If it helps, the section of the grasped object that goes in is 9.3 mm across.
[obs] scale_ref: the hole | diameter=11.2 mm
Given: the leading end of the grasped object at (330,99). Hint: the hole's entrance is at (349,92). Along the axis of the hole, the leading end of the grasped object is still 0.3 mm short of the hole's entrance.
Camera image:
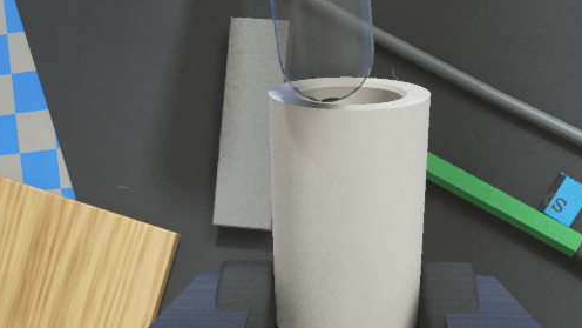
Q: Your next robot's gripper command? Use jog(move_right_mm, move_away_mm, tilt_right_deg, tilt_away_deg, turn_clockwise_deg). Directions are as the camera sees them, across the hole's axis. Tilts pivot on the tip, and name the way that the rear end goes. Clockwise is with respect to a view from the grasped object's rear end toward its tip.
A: jog(1.9, 5.2, 6, 2, 0)
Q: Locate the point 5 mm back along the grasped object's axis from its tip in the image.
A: (325,48)
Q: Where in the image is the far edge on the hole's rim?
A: (349,82)
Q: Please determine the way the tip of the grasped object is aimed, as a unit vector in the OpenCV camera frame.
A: [0.10, 0.87, 0.48]
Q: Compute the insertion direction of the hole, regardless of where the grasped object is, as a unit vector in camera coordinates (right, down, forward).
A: [-0.01, 0.90, 0.44]
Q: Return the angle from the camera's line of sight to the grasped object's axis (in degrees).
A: 76°
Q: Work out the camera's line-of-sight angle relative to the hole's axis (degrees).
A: 79°
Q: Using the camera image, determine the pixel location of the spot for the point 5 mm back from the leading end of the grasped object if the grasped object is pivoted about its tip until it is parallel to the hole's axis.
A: (331,47)
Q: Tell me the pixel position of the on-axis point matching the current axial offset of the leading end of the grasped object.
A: (349,89)
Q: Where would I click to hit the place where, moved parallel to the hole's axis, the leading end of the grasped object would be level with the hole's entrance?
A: (330,102)
